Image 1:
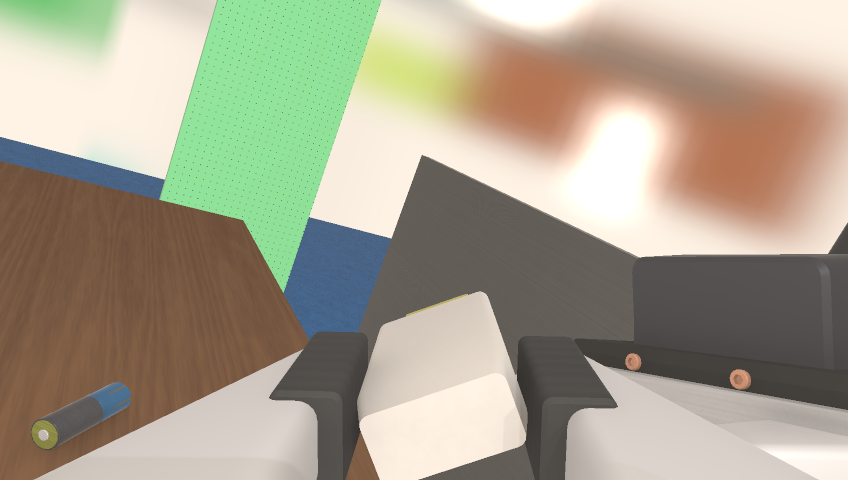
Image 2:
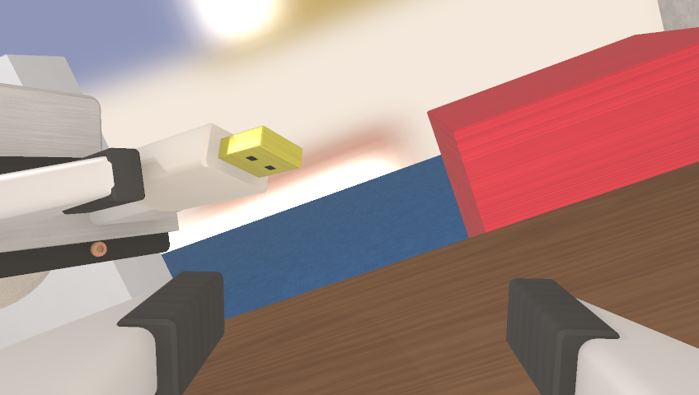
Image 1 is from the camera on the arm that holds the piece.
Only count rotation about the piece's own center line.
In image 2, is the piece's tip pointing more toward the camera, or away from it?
toward

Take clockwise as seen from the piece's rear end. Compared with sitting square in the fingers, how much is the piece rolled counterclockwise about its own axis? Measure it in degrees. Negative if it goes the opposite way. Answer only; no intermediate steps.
21

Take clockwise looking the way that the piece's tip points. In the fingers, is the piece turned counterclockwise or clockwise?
counterclockwise

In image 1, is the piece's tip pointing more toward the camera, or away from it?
away
